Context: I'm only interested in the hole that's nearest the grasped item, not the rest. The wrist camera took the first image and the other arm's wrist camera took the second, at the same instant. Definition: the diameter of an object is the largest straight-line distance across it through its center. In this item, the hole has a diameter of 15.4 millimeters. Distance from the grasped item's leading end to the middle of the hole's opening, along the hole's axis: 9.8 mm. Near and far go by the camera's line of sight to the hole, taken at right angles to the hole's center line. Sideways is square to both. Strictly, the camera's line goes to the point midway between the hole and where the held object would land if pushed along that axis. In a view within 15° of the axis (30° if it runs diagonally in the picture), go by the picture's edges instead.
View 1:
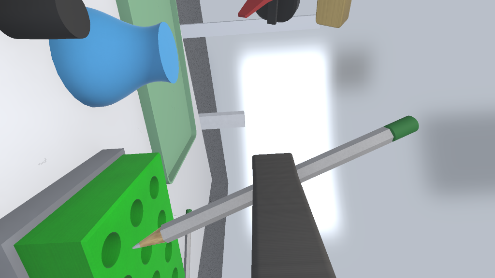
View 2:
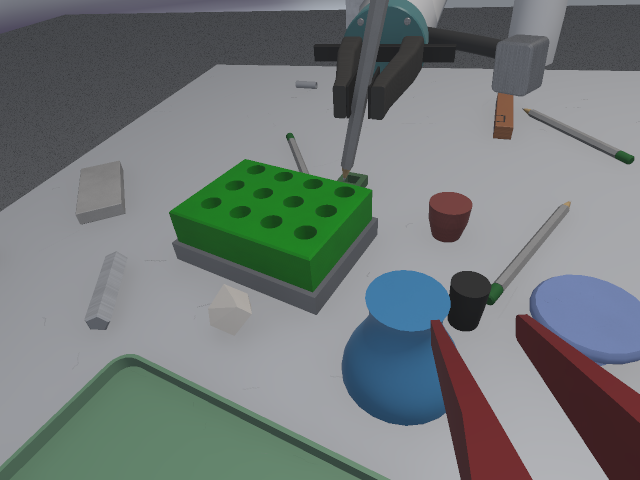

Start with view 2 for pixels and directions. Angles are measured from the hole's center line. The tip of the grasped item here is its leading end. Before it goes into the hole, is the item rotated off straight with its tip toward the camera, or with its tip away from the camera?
It's rotated with its tip away from the camera.
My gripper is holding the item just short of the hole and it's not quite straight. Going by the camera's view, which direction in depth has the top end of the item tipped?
Toward the camera
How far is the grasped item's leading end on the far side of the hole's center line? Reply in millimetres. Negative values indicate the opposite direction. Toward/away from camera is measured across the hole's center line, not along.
-0.2
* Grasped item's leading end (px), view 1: x=132, y=248
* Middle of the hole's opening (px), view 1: x=111, y=249
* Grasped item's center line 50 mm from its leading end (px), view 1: x=232, y=203
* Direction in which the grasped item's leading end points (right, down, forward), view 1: [-0.92, 0.39, -0.07]
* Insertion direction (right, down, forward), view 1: [-1.00, 0.06, 0.03]
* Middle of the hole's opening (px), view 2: x=344, y=191
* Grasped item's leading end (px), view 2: x=344, y=180
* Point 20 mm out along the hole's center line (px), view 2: x=343, y=167
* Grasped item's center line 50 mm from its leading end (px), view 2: x=354, y=127
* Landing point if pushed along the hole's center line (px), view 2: x=344, y=192
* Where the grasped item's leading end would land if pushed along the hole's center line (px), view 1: x=112, y=249
